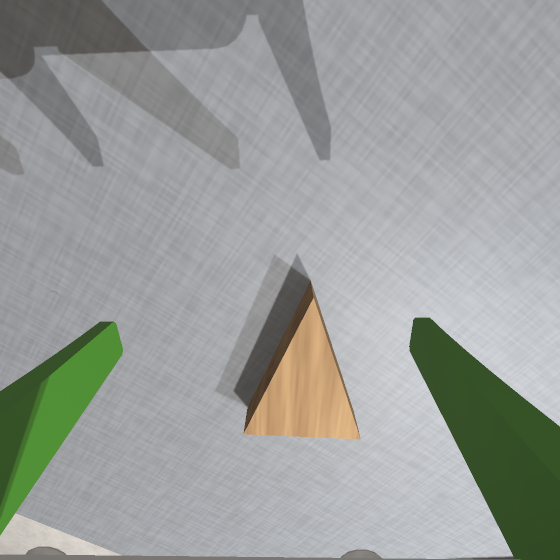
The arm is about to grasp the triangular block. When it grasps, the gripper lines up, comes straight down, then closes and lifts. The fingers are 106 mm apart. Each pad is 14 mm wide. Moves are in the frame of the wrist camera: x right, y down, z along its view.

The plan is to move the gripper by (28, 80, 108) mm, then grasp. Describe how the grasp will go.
It's held firmly, and lifts cleanly.
